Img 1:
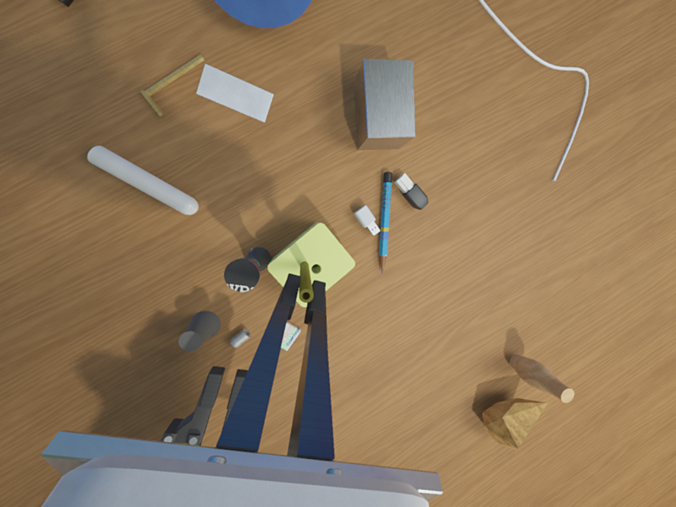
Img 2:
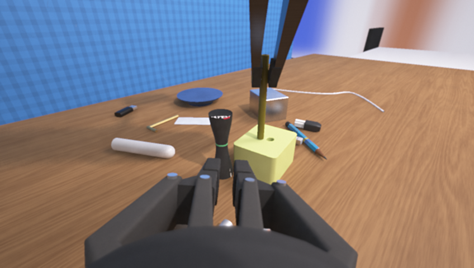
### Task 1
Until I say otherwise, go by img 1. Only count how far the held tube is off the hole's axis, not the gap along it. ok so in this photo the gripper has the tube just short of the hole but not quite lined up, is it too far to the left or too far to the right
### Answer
too far to the left
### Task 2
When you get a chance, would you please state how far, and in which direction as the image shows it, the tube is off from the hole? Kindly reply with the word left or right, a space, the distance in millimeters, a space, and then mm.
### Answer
left 10.0 mm
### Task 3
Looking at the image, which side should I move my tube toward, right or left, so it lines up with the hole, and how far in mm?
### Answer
Right, 10.0 mm
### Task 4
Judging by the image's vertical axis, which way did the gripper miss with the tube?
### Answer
Up
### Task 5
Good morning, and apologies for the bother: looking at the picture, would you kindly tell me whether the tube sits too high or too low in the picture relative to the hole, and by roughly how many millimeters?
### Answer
Too high, by 3.5 mm
